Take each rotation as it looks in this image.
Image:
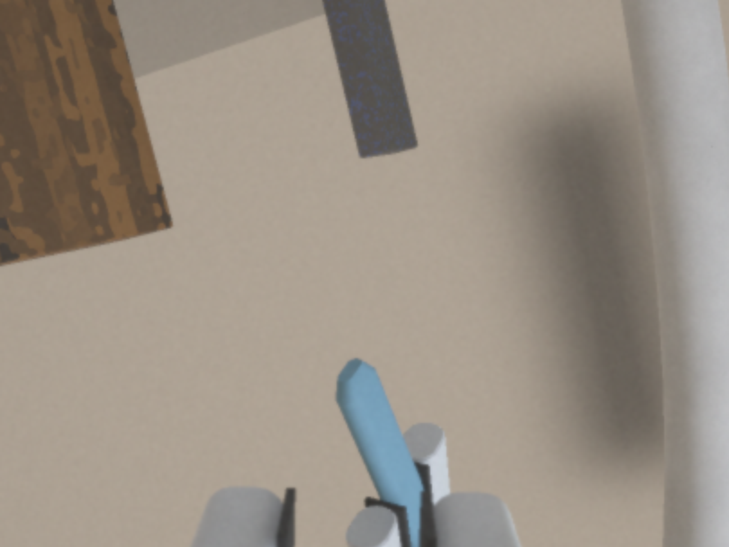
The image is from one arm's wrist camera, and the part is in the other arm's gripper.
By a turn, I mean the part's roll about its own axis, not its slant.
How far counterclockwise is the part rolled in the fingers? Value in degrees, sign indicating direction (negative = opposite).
-3.3

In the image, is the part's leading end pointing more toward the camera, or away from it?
Toward
